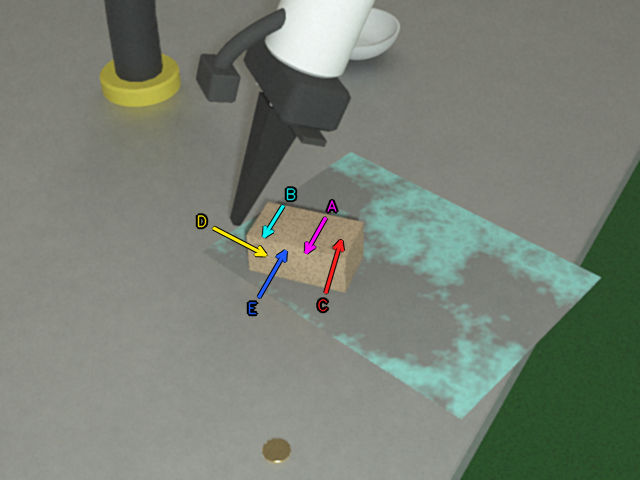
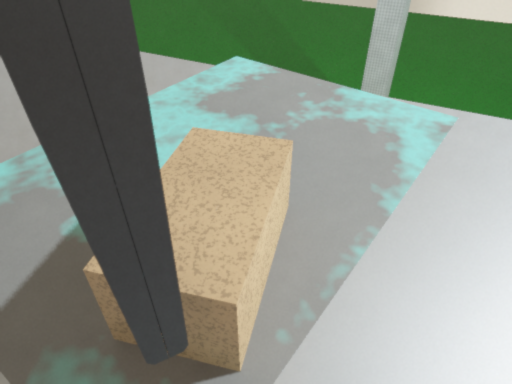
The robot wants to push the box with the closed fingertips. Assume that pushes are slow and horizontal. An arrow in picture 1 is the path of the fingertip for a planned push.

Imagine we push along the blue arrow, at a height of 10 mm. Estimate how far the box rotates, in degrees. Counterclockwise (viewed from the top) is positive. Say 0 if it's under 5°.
-33
